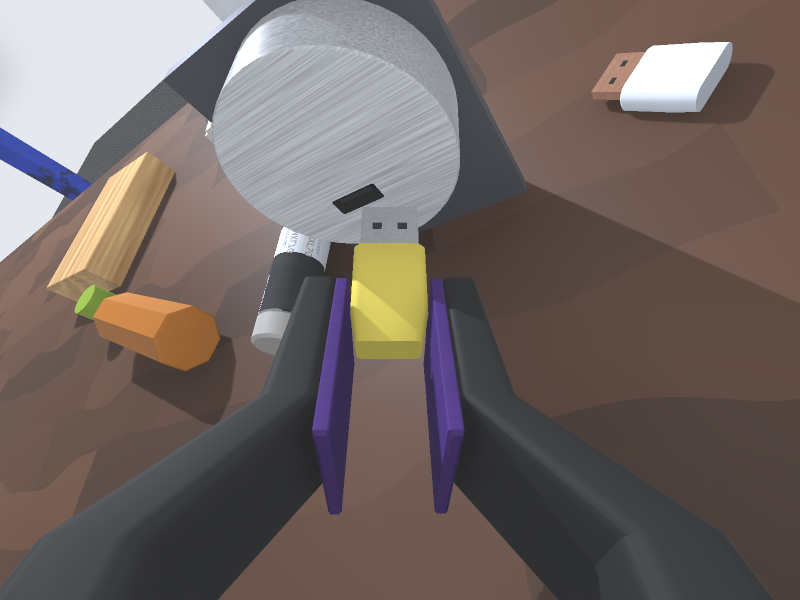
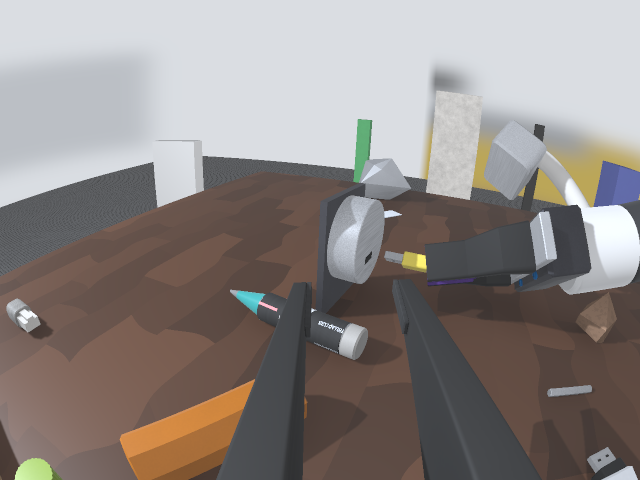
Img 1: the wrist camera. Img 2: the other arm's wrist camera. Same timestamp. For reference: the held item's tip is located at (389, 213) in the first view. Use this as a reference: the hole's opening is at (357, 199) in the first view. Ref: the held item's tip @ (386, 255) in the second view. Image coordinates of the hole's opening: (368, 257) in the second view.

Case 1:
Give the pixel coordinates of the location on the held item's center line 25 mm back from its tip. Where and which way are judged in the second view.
(423, 263)
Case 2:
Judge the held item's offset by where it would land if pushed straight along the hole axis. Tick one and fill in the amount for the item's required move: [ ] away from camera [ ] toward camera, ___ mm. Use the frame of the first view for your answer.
Away from camera, 6.0 mm
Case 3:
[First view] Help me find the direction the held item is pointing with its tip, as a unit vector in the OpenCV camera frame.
[-0.01, -0.84, 0.54]
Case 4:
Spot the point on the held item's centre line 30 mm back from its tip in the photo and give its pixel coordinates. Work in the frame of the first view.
(389, 332)
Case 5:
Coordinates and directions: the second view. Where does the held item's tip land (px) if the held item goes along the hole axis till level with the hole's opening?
(373, 252)
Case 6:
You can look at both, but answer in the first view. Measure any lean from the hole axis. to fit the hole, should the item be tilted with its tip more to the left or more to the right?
right
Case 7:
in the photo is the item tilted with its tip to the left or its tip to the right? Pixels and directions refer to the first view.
left
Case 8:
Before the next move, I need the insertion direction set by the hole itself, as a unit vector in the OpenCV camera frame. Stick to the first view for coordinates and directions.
[0.04, -0.86, 0.51]
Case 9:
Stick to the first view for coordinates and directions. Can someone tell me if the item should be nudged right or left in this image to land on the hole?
It should be nudged left.
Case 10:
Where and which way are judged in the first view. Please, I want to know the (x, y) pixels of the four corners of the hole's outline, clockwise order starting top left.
(331, 202), (372, 182), (385, 196), (344, 214)
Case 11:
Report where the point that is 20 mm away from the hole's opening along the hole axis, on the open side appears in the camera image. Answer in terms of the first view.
(349, 266)
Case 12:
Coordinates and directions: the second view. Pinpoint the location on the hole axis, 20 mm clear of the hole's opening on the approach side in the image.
(398, 265)
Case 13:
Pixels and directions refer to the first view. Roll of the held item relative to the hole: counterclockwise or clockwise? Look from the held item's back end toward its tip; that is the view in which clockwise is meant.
clockwise
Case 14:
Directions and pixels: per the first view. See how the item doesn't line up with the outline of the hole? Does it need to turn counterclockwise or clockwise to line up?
counterclockwise
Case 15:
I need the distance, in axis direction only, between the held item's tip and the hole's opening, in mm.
8.7 mm
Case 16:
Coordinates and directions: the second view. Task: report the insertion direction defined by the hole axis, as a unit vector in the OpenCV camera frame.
[-0.89, -0.21, 0.41]
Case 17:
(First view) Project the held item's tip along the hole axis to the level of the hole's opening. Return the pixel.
(391, 185)
